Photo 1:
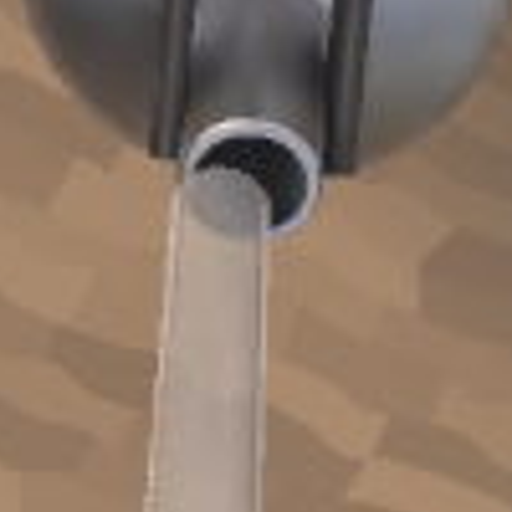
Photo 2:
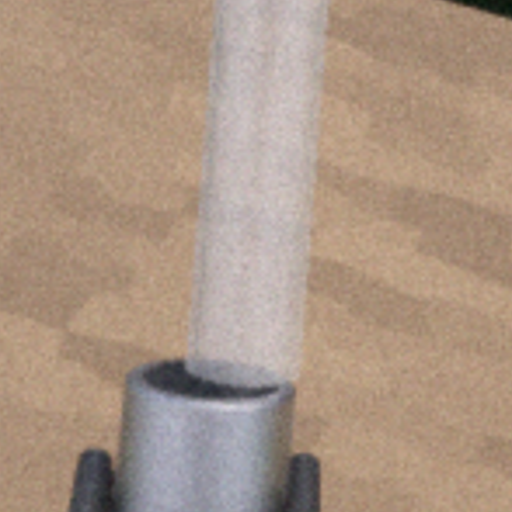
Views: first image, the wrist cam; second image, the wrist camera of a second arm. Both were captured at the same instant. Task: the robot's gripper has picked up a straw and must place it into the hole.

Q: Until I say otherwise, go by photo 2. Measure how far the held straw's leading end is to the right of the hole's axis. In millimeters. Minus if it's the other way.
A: 2.7
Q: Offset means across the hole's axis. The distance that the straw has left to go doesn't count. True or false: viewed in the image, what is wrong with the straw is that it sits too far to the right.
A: True
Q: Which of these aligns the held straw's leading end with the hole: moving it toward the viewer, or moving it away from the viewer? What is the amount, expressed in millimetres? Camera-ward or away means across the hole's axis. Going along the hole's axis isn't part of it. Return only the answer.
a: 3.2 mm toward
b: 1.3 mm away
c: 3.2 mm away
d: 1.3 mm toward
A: a
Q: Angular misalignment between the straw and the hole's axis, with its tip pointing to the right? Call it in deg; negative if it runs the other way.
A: 1
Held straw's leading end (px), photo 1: [221, 208]
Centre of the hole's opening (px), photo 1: [249, 184]
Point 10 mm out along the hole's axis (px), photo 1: [245, 240]
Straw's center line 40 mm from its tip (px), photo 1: [206, 455]
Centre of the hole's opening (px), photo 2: [211, 380]
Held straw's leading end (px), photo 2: [242, 370]
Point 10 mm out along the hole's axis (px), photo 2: [222, 266]
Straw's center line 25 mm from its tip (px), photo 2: [264, 94]
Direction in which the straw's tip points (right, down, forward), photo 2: [-0.08, 1.00, 0.00]
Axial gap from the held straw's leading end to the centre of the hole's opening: 0.3 mm
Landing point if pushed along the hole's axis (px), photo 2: [242, 373]
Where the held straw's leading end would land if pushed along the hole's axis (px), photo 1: [221, 207]
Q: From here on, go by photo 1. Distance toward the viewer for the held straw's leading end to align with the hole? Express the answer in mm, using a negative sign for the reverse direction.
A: 3.2
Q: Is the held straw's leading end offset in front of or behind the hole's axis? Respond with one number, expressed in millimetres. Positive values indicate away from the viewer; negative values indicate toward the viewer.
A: 3.2
